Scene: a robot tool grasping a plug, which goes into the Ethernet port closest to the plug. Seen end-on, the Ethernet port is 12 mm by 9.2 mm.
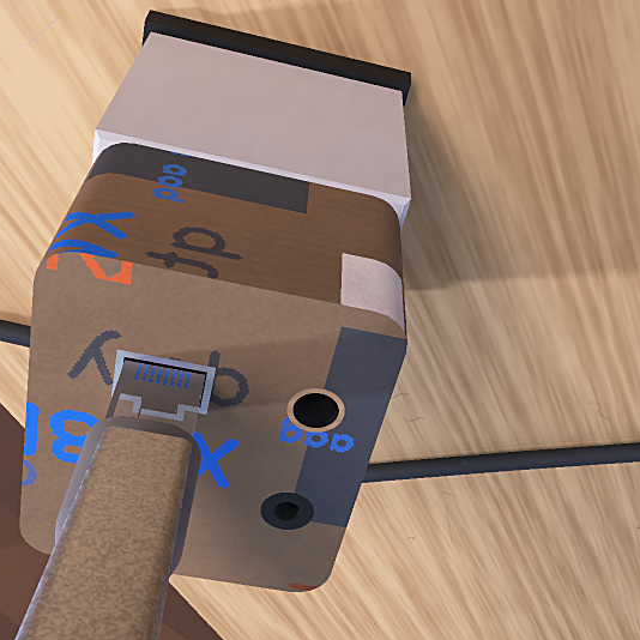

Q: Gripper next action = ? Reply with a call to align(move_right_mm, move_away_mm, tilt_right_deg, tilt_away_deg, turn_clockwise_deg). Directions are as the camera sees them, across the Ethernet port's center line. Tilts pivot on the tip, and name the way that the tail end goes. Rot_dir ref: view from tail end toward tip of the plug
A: align(0.0, -0.1, 0, 0, 0)
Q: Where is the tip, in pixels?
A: [162, 383]
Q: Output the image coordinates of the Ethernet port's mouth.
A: [163, 382]
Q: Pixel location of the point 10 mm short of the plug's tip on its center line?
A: [150, 430]
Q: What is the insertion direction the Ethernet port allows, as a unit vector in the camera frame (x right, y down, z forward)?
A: [-0.01, -0.56, 0.83]
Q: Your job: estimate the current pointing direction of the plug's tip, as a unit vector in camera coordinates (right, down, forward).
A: [-0.01, -0.56, 0.83]
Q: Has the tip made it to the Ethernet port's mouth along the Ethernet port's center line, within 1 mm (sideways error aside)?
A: yes
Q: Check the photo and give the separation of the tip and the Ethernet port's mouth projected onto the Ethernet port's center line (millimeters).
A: 0.2 mm
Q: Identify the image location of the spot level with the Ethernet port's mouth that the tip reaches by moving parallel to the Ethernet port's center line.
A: [163, 382]
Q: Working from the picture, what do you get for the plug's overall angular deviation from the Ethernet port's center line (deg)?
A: 0°
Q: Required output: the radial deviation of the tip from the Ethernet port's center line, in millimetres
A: 0.1 mm
